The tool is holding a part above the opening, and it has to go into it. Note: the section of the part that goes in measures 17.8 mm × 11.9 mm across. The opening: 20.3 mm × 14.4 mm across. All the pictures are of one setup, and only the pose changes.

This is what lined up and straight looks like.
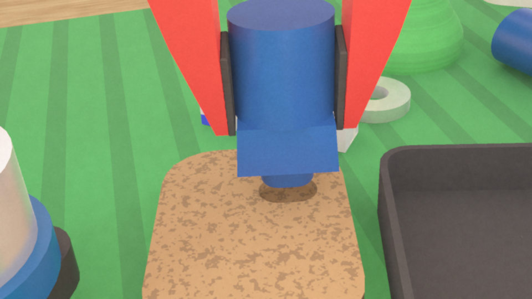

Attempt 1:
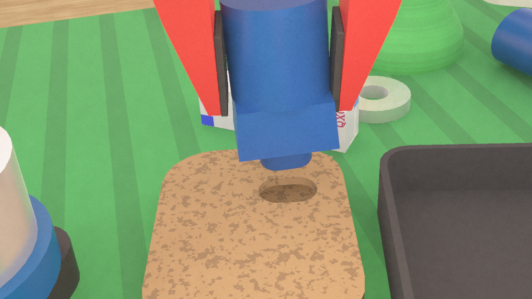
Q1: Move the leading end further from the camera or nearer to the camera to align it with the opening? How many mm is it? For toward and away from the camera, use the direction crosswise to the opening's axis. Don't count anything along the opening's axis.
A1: Nearer, 3.6 mm

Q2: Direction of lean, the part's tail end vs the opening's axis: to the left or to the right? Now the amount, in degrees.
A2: Left, 2°

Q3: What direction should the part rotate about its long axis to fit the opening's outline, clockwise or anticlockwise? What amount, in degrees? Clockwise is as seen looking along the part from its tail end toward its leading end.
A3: Clockwise, 5°

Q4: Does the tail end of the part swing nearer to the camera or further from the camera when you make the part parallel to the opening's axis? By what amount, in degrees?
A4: 0°

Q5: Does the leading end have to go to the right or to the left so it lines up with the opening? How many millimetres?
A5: Right, 0.1 mm

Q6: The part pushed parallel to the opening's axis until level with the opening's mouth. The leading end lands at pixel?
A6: [287, 183]

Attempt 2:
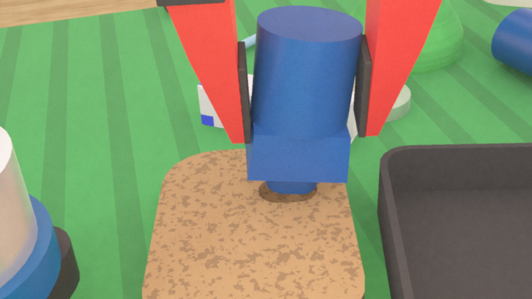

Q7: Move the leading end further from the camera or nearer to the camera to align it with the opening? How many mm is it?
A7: Nearer, 1.4 mm

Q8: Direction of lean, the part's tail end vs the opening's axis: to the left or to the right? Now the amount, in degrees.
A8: Right, 7°

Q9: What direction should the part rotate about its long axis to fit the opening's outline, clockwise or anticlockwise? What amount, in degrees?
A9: Clockwise, 2°

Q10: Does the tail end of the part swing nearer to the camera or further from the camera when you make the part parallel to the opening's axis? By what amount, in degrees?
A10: 0°

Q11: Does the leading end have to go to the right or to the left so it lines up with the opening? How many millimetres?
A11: Left, 1.1 mm

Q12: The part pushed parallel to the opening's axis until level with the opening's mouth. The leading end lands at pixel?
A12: [290, 186]
